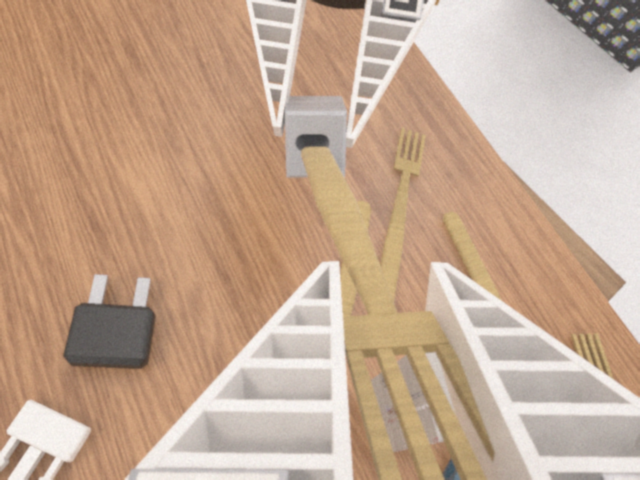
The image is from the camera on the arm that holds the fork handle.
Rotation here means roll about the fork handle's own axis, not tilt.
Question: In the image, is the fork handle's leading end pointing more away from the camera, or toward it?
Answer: away
